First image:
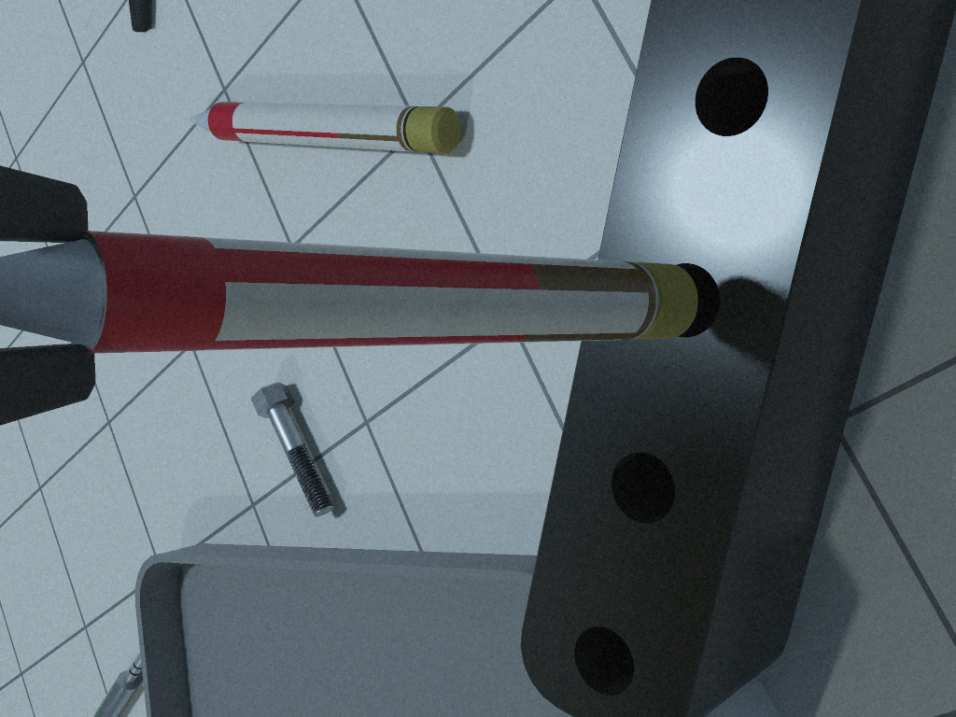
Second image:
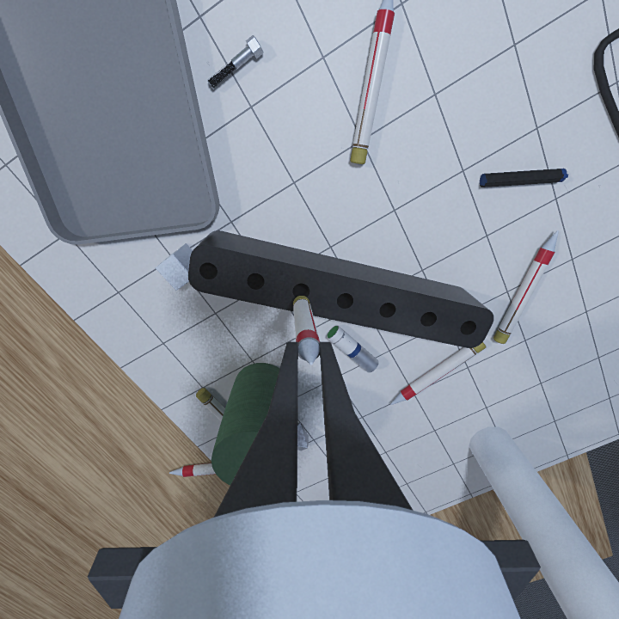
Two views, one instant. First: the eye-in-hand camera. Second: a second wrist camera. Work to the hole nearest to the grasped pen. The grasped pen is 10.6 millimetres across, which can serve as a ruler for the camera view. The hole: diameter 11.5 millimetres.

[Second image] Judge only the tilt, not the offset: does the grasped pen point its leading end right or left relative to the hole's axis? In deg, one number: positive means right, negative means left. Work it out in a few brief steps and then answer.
Leading end at [301, 303]
50 mm back along its center line: [305, 326]
If it were straight, that would be at [303, 341]
The difference has a component of 2.6 px right
At about 1.96 px/mm, that's 2.6 / 1.96 = 1.3 mm
Its rear end leans asin(1.3 / 50) = 1° that way, so its leading end points left
=> -1
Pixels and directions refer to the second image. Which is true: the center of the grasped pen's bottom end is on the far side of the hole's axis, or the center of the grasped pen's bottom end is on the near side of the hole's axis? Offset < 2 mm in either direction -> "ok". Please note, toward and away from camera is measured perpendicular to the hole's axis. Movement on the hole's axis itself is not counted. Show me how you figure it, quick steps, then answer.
The second image: leading end at [301, 303], hole at [301, 291]
The first image: leading end at [671, 301], hole at [684, 300]
Let g be the gap along the axis, d the offset away from the second image's camera, and s the offset to the right in the second image
s ≈ -0.2 mm
In the second image it looks 7.7 mm out along the axis: 0.36 g + 0.93 d = 7.7
In the first image it looks 1.9 mm out along the axis: 0.44 g - 0.9 d + 0.03 s = 1.9
Solving: g = 11.9 mm, d = 3.7 mm
=> Far side
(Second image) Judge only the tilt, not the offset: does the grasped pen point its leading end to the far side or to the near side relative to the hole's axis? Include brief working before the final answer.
If it were straight, the grasped pen would be seen about 23° from end-on
It's seen about 14° from end-on
Its rear end leans 23 - 14 = 9° to the near side, so its leading end points to the far side
=> Far side
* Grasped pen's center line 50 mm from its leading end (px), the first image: [390, 297]
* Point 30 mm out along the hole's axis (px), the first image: [581, 302]
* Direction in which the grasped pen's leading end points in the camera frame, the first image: [0.74, -0.03, 0.67]
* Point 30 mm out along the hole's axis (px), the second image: [302, 309]
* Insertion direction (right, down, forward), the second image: [-0.04, -0.41, 0.91]
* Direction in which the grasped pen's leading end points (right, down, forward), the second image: [-0.06, -0.25, 0.97]
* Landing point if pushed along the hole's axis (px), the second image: [301, 296]
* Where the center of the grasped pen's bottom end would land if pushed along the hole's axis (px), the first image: [706, 300]
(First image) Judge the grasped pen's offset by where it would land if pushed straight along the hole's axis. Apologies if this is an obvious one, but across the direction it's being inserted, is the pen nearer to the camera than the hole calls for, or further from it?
nearer
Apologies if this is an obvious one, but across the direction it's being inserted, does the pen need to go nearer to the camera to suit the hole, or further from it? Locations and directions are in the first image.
further
